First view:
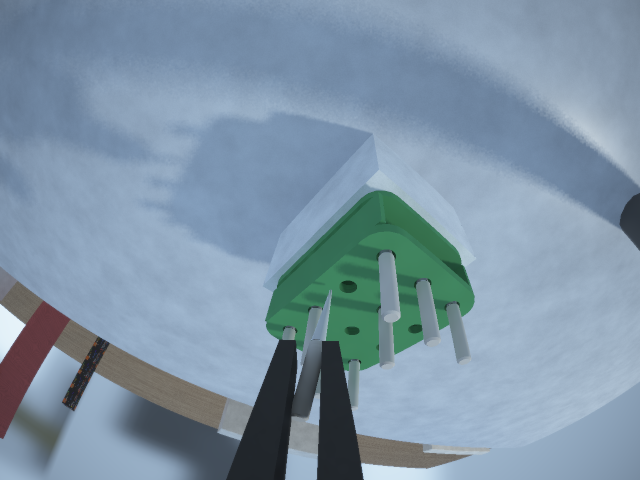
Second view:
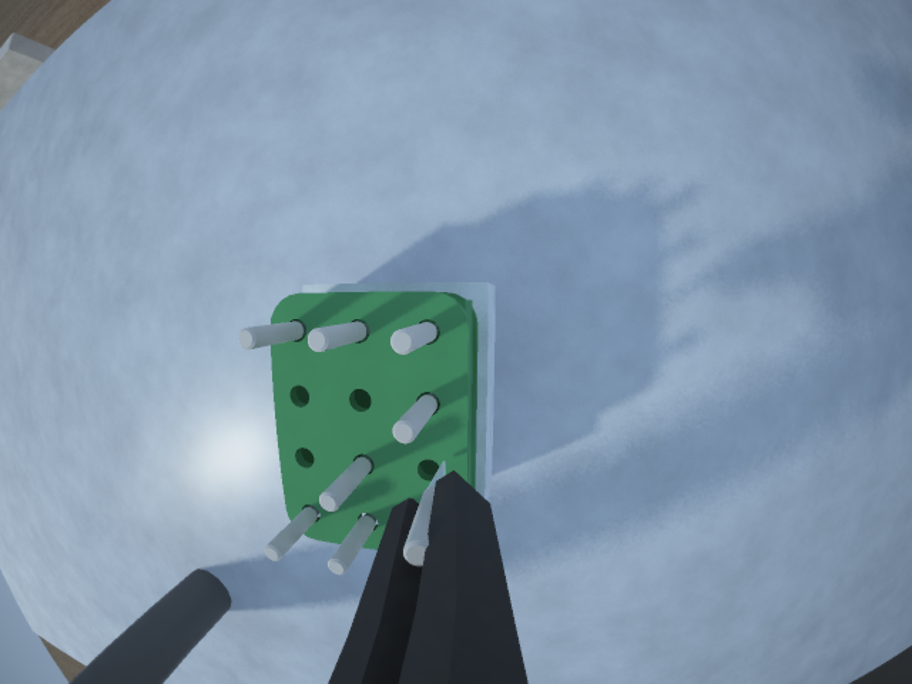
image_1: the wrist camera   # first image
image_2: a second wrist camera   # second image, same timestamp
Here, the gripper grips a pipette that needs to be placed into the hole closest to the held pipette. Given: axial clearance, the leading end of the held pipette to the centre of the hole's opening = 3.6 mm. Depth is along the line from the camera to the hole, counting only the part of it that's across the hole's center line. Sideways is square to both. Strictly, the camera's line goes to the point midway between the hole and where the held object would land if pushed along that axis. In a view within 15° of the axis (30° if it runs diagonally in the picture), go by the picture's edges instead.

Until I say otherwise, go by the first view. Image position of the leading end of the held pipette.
(330, 290)

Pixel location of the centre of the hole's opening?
(348, 286)

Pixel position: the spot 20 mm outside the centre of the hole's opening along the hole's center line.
(346, 315)

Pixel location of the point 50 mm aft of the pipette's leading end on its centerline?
(310, 370)

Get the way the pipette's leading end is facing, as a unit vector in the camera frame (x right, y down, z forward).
[0.20, -0.59, 0.78]

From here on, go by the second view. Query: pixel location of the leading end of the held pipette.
(444, 462)

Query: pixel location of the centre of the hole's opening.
(428, 470)

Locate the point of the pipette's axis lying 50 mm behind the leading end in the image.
(429, 515)

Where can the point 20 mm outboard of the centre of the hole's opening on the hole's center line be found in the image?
(418, 490)

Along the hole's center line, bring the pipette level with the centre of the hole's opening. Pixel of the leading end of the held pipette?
(445, 459)

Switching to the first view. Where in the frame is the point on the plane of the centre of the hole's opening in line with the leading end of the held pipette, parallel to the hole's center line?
(331, 285)

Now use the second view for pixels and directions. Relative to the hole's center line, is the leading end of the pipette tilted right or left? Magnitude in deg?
left, 3 degrees
